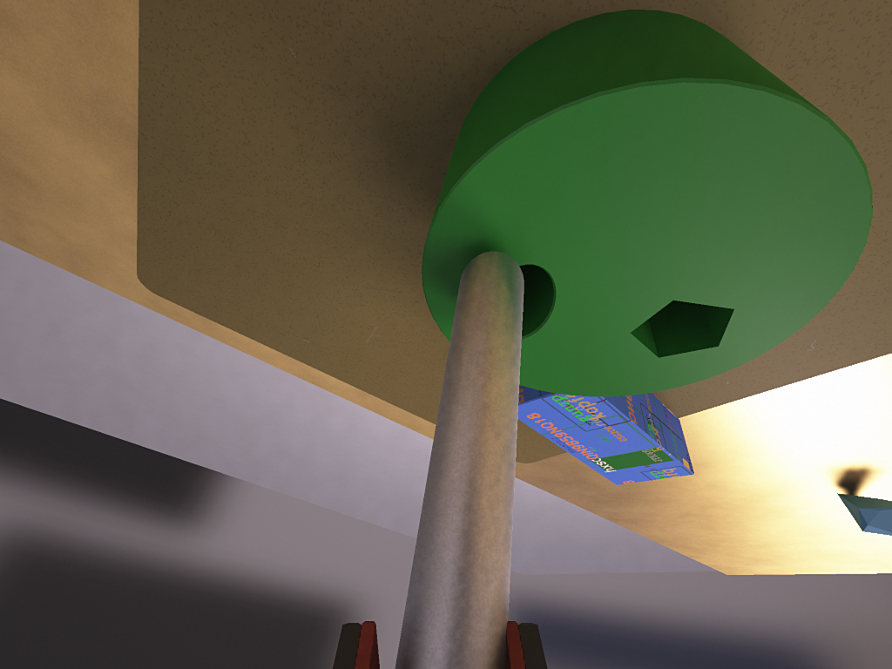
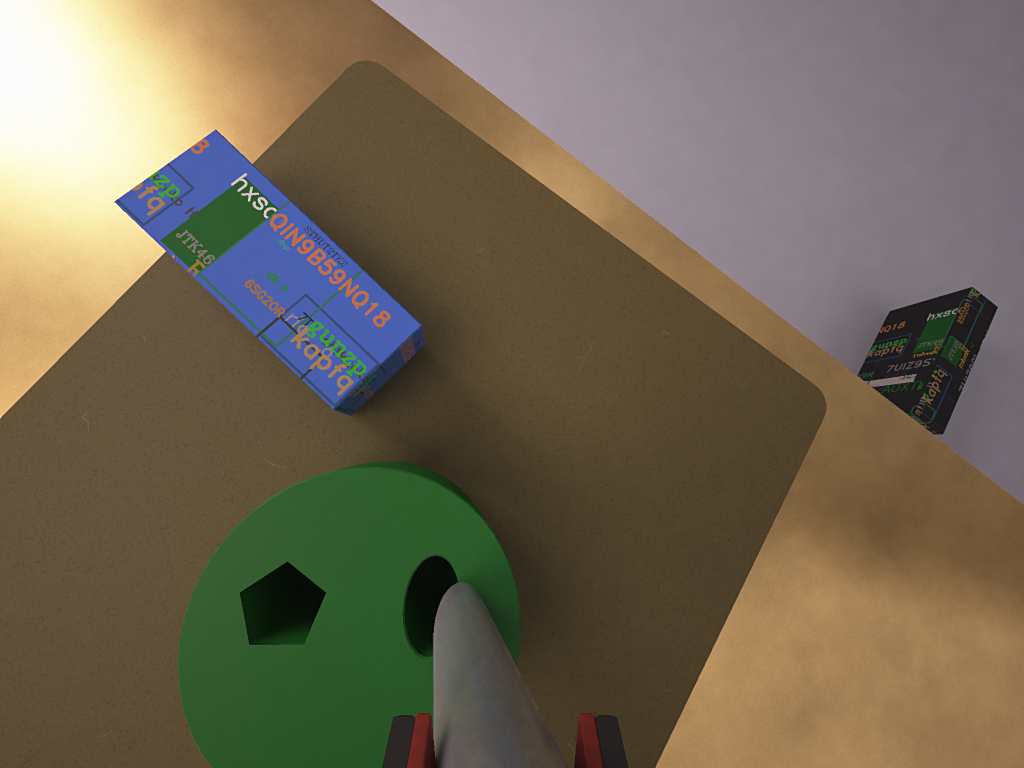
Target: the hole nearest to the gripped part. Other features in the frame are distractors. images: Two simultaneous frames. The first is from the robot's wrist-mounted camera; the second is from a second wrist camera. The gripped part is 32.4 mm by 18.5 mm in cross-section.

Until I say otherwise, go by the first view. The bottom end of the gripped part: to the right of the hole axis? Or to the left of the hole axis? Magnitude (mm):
Left, 9.0 mm
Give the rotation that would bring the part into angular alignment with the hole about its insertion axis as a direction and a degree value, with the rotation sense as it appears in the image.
clockwise 3 deg
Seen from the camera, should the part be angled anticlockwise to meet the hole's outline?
No
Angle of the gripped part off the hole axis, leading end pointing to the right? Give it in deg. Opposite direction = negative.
0
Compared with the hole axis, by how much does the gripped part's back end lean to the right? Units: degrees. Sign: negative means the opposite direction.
0
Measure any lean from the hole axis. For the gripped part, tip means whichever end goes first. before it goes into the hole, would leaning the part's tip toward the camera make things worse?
yes
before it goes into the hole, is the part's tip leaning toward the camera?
yes
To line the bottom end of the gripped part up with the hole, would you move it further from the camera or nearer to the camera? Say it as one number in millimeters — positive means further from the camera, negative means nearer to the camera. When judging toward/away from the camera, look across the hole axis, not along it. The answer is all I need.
9.1
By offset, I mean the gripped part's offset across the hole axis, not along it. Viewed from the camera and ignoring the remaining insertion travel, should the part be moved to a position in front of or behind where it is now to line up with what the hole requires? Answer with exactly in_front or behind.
behind
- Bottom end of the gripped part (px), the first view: (490, 291)
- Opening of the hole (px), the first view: (520, 306)
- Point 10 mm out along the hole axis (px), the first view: (519, 330)
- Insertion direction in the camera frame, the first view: [0.16, -0.75, 0.64]
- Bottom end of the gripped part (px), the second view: (461, 634)
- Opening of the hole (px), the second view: (432, 606)
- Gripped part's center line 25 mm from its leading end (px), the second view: (466, 659)
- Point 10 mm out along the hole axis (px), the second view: (432, 617)
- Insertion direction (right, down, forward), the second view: [-0.16, 0.15, 0.97]
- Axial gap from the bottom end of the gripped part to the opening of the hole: 3.4 mm
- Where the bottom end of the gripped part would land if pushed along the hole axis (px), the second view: (460, 630)
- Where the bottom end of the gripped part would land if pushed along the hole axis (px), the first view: (491, 283)
